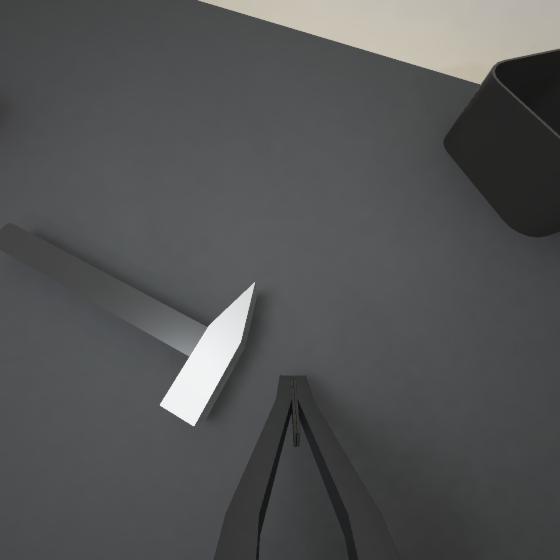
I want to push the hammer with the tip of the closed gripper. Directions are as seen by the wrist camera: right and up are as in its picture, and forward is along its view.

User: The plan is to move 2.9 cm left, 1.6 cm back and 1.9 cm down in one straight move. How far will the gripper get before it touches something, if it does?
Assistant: All the way

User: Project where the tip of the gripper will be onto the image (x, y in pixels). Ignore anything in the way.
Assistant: [245, 425]
